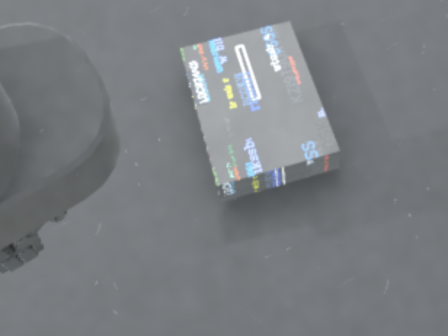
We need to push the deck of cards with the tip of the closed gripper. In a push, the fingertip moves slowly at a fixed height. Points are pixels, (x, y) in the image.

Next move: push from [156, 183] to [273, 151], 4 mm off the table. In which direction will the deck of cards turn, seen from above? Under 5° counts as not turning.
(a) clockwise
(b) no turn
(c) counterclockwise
c
